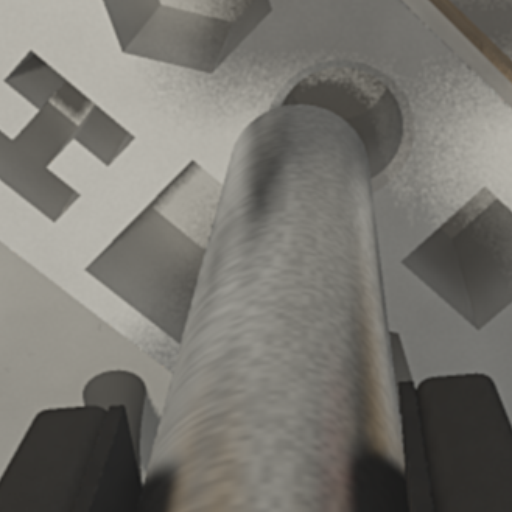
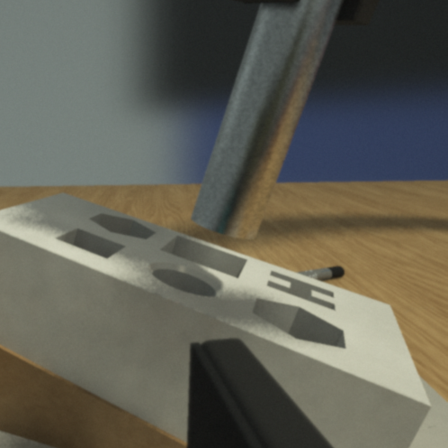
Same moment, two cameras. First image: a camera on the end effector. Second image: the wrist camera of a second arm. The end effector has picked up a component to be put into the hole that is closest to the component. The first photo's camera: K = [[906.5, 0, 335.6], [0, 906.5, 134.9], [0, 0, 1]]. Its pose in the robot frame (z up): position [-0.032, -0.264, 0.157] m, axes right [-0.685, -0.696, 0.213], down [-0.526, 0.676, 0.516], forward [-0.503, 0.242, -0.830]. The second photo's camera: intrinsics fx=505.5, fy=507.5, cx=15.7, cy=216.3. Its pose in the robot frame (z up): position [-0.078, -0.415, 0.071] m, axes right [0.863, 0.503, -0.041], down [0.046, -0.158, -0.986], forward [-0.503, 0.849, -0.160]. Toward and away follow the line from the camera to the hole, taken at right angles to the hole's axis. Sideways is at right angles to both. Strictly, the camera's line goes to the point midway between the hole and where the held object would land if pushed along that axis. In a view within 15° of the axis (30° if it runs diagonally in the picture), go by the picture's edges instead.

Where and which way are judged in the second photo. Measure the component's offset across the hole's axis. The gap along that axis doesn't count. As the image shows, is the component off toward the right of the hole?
Yes
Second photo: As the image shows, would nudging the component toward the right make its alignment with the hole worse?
Yes
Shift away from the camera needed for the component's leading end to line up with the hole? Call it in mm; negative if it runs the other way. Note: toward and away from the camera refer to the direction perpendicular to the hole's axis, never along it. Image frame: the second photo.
-3
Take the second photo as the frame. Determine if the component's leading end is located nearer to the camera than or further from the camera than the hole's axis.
further
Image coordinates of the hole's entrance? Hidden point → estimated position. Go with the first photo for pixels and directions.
(340,132)
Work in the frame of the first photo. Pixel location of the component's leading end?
(299,170)
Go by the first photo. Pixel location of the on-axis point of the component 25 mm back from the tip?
(294,239)
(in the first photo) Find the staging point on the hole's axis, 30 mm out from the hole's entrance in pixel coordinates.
(343,197)
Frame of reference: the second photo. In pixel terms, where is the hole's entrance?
(185,278)
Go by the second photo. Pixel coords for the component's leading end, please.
(222,226)
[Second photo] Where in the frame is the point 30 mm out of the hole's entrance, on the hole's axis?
(210,203)
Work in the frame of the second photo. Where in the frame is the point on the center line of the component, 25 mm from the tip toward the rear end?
(245,160)
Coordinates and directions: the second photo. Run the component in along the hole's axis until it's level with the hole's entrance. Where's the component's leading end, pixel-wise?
(203,281)
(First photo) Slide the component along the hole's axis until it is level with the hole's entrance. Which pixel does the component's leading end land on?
(302,125)
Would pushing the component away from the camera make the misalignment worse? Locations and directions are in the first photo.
No
